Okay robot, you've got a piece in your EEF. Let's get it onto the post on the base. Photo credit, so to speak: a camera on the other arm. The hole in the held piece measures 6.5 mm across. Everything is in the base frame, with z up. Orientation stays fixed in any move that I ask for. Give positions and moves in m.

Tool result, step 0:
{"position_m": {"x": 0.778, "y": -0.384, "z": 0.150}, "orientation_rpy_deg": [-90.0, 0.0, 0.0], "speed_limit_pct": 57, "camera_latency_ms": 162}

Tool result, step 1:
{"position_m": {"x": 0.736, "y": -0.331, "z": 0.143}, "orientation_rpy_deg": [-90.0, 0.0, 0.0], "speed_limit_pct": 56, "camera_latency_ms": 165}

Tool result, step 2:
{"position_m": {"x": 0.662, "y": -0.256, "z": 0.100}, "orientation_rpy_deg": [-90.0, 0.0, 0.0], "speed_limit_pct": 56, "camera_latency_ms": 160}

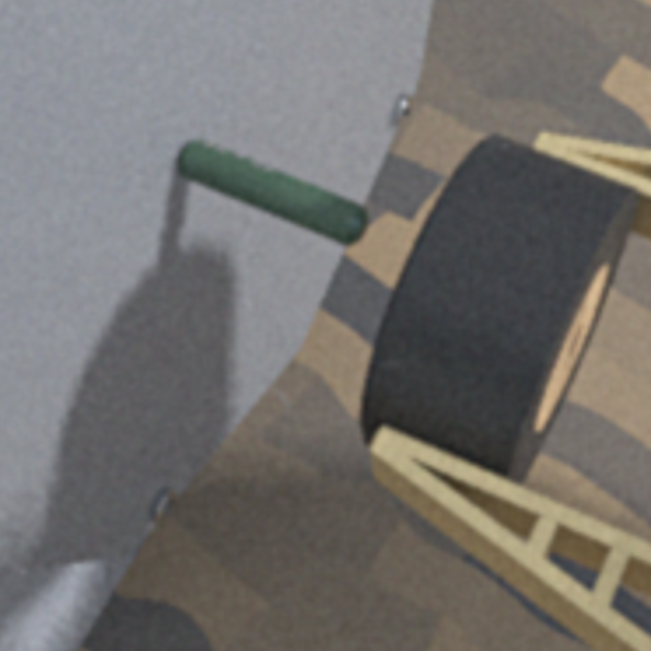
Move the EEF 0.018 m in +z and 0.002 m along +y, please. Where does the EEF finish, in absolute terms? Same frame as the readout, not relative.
{"x": 0.662, "y": -0.254, "z": 0.118}
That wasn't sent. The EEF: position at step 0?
{"x": 0.778, "y": -0.384, "z": 0.150}
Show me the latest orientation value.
[-90.0, 0.0, 0.0]
